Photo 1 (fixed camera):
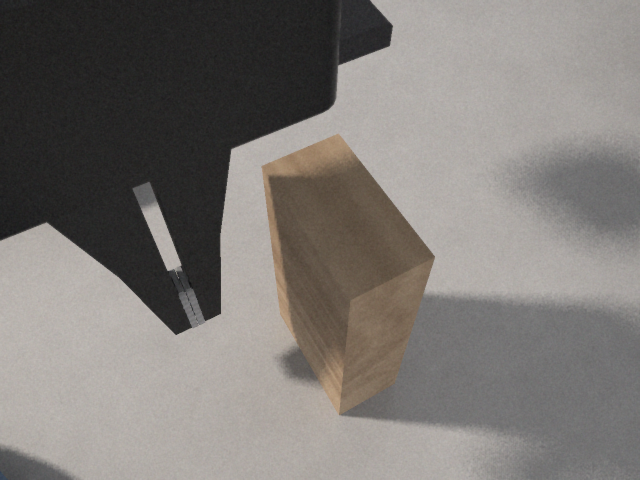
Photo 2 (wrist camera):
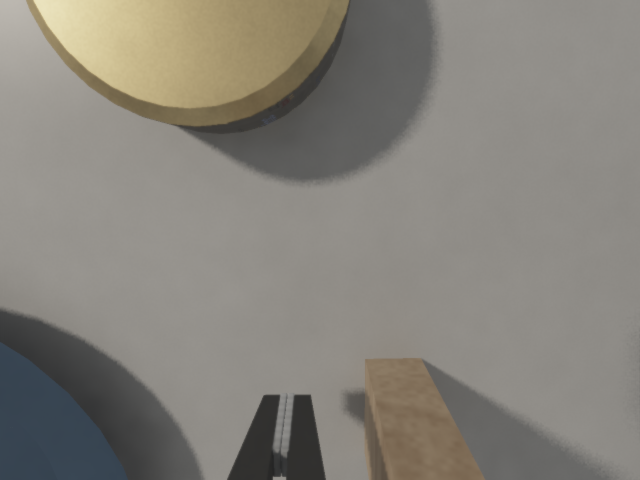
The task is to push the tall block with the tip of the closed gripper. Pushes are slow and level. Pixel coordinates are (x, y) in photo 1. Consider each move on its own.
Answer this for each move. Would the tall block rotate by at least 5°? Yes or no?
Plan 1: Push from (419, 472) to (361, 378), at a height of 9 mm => No
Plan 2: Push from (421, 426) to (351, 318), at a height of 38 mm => No
